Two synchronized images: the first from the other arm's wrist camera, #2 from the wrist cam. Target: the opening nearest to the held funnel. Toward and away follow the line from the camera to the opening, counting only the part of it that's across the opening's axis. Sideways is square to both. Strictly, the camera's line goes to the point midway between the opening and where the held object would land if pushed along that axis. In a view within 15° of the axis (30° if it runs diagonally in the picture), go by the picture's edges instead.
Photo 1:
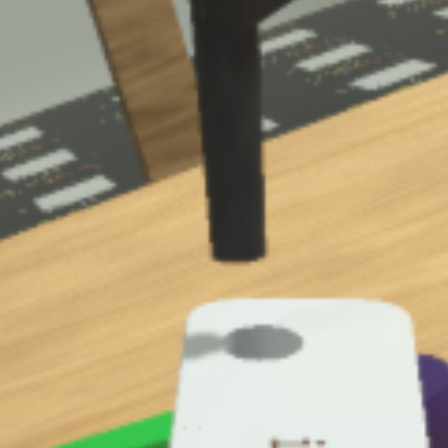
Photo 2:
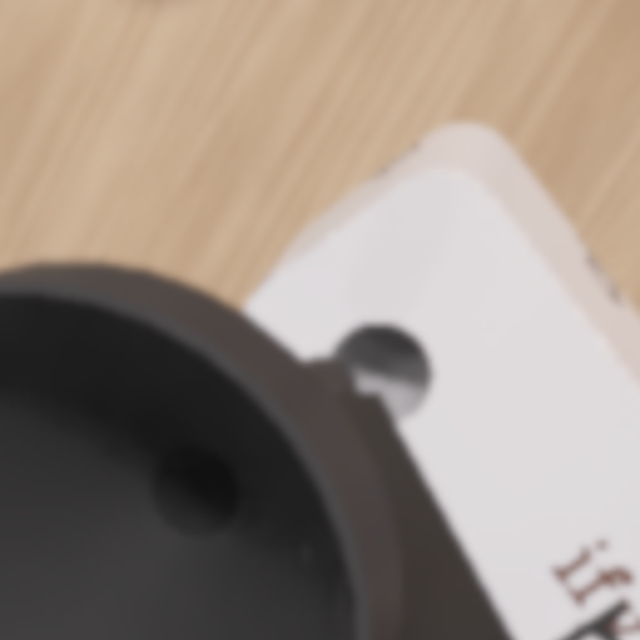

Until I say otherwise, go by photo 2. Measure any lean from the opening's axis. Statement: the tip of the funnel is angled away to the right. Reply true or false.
true
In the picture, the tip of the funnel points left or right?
right
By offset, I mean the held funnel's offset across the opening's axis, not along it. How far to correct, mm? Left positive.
-4.2 mm
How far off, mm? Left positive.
4.2 mm
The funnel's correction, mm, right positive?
4.2 mm
